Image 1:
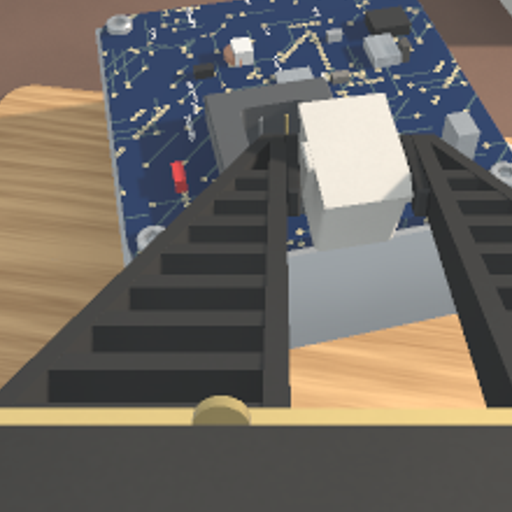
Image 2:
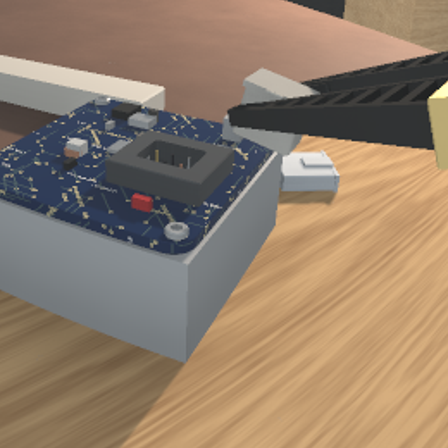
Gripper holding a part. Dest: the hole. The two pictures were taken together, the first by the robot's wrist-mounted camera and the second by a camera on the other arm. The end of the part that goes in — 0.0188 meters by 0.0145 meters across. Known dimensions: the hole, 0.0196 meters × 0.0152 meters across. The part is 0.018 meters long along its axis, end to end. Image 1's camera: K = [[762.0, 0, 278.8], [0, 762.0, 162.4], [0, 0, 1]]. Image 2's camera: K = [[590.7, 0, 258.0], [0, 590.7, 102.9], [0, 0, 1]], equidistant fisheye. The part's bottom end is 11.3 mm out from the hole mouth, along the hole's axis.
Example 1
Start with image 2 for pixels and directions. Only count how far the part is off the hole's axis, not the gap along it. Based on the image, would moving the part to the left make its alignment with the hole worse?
No

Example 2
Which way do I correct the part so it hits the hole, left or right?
left

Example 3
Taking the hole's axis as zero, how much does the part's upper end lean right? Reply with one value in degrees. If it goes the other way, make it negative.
11

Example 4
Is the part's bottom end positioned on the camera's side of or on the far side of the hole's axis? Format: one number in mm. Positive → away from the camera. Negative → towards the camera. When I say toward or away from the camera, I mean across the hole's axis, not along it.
-7

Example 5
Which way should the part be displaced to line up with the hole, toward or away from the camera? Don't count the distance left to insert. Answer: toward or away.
away

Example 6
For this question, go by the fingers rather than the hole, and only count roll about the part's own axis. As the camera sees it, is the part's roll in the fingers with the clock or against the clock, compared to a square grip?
against the clock

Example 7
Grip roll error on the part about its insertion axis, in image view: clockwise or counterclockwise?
counterclockwise

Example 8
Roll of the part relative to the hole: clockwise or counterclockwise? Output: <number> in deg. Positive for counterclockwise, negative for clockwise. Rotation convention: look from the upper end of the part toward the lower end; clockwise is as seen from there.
-2
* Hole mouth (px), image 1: (281, 133)
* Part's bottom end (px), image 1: (342, 200)
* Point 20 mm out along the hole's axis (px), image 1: (282, 62)
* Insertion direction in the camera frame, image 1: [0.00, 0.68, 0.73]
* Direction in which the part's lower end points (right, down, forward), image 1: [-0.05, 0.53, 0.85]
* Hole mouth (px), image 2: (171, 153)
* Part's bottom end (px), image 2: (267, 136)
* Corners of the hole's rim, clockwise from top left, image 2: (134, 155), (156, 139), (208, 151), (188, 169)
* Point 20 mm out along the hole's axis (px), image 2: (173, 96)
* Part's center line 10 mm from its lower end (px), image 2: (276, 108)
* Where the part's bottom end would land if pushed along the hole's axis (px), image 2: (263, 169)
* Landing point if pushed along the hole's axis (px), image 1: (339, 238)

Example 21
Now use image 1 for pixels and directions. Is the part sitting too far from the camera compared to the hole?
No

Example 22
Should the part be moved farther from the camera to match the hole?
Yes
